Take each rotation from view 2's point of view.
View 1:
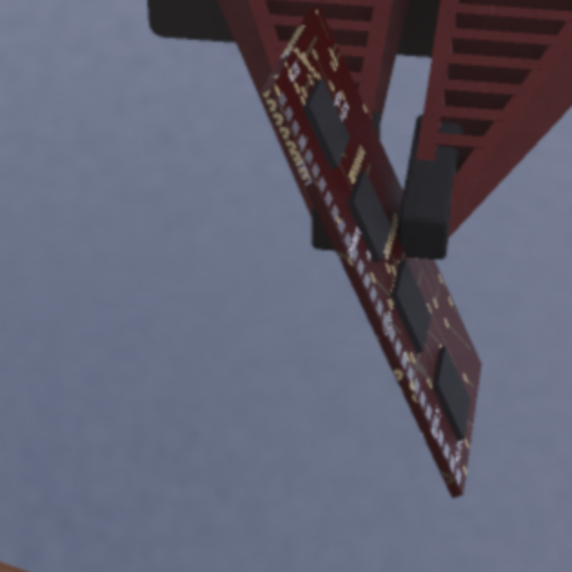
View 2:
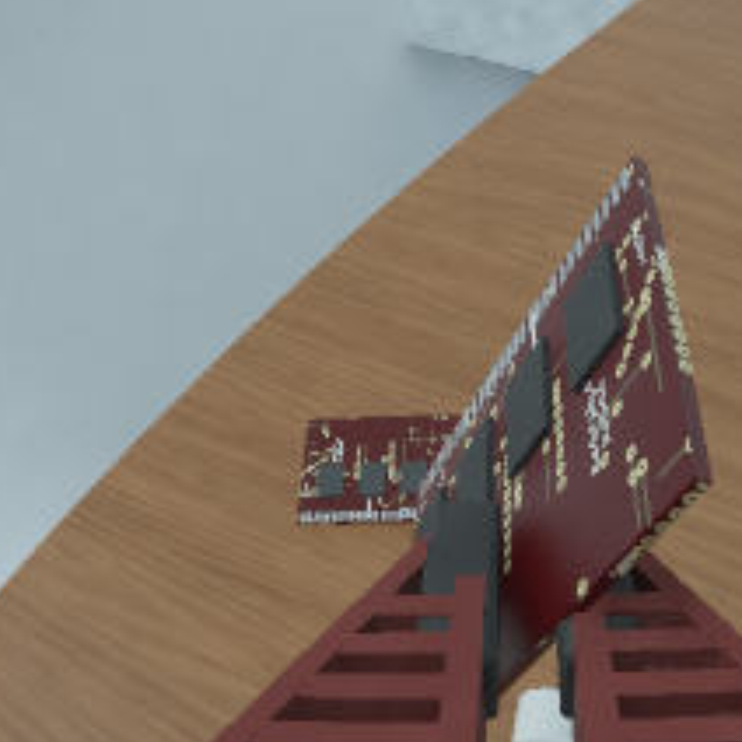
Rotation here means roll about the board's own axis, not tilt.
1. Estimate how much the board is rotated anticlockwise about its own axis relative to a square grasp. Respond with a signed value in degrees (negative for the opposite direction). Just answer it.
-27.2
